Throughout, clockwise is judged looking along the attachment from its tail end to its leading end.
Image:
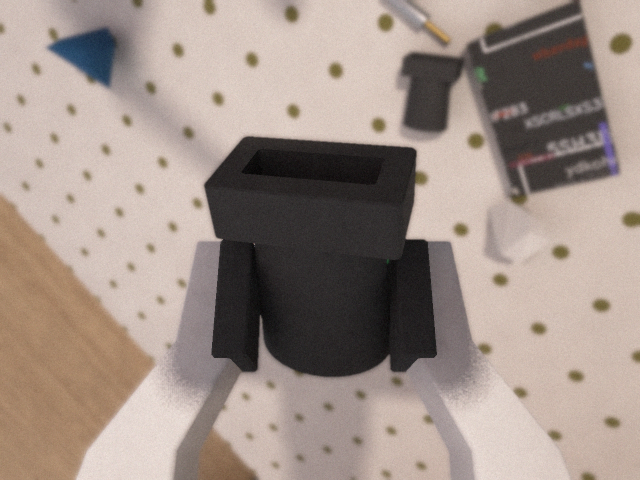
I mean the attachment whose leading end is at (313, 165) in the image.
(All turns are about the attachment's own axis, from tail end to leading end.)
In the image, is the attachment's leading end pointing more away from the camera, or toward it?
Toward
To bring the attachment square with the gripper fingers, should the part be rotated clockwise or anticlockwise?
Clockwise
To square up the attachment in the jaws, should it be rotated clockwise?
Yes
